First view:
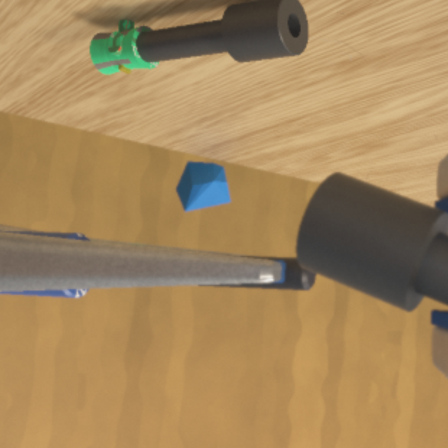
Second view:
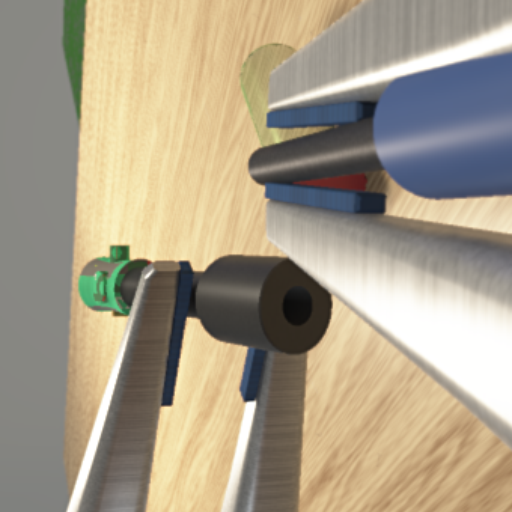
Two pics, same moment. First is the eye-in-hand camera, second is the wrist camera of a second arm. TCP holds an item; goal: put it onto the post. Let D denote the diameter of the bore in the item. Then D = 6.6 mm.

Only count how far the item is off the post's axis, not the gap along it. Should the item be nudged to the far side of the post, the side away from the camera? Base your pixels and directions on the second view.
No

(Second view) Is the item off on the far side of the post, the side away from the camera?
Yes

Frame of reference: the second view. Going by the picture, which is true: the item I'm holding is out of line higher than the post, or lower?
lower

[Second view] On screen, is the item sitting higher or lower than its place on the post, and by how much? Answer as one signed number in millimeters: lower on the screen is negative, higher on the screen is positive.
-22 mm

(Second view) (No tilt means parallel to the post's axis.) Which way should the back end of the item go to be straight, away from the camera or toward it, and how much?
Away from the camera, 19.3 degrees.

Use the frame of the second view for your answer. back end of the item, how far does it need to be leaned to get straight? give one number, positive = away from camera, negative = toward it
+19.3°

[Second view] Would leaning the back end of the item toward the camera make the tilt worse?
Yes
